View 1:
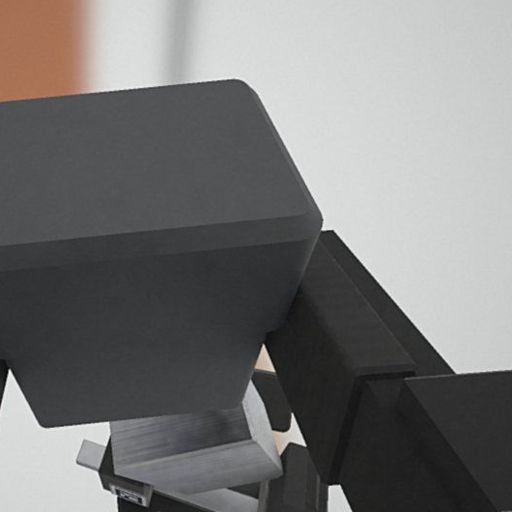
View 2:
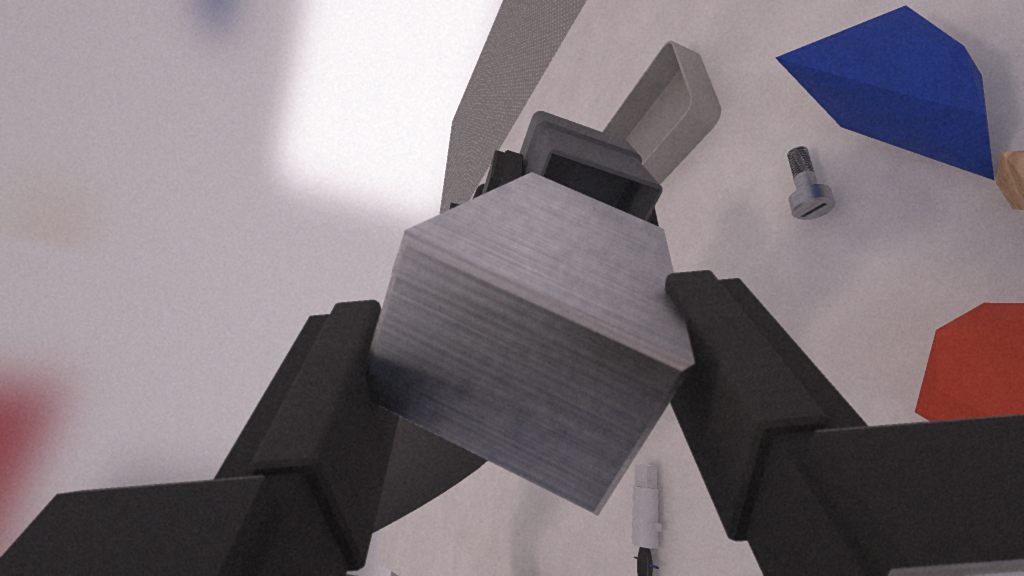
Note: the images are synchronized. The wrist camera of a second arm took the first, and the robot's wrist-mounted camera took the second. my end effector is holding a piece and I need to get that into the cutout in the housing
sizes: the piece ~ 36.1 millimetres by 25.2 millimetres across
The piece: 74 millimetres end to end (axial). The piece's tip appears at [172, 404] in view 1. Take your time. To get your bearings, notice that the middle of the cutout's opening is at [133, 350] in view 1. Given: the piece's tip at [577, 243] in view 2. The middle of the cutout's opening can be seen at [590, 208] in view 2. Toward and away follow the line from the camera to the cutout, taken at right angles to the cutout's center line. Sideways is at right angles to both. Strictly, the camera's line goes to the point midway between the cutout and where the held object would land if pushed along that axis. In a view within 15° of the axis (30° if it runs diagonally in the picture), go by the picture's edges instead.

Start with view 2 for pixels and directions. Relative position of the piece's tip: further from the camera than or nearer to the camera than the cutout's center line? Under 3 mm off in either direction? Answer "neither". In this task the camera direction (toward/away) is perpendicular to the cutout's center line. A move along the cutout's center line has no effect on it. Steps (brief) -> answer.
View 2: tip at [577, 243], cutout at [590, 208]
View 1: tip at [172, 404], cutout at [133, 350]
Let g be the gap along the axis, d the offset away from view 2's camera, and s the offset to the right in view 2
s ≈ -7.1 mm
In view 2 it looks 6.8 mm out along the axis: 0.41 g + 0.91 d + 0.05 s = 6.8
In view 1 it looks 9.0 mm across the axis (right is positive): -0.65 d - 0.76 s = 9.0
Solving: g = 29.8 mm, d = -5.5 mm
Answer: nearer
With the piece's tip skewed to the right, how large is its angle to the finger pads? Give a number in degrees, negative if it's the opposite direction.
15
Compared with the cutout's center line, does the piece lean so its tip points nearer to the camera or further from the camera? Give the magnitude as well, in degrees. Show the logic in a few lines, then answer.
Tip at [577, 243]
50 mm back along its center line: [541, 312]
If it were straight, that would be at [619, 369]
The difference has a component of 68.8 px nearer to the camera
At about 4.63 px/mm, that's 68.8 / 4.63 = 14.9 mm
Its back end leans asin(14.9 / 50) = 17° that way, so its tip points further from the camera
Answer: 17° further
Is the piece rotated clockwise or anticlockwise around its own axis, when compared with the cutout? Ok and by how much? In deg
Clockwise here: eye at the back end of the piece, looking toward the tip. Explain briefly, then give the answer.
Across its tip, its midline runs from [519, 217] to [636, 270]
Matched to the cutout, that would run from [518, 218] to [637, 269]
So it's rolled about 1° clockwise
Answer: 1° clockwise
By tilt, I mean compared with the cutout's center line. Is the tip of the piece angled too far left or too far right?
Too far right
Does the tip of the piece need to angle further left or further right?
Further left
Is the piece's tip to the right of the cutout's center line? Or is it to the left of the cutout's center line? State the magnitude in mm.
7.1 mm left
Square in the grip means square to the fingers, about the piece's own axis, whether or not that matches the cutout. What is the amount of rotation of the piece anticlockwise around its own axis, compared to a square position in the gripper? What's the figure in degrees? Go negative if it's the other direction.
-26
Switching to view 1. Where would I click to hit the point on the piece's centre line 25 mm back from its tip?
[196, 423]
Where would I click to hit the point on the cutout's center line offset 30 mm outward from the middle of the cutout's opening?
[137, 406]
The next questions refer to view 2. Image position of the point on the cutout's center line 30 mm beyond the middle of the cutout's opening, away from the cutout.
[609, 251]
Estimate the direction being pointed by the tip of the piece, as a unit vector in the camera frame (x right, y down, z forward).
[0.25, -0.32, 0.92]
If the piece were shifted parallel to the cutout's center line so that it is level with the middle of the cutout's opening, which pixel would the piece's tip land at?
[563, 202]
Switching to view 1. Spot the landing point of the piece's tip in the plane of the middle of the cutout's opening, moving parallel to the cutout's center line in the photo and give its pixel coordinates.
[176, 349]
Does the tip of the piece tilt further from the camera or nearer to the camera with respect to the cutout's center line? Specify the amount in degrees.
9° nearer
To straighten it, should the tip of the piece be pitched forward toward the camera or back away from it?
The tip should be pitched back away from the camera.
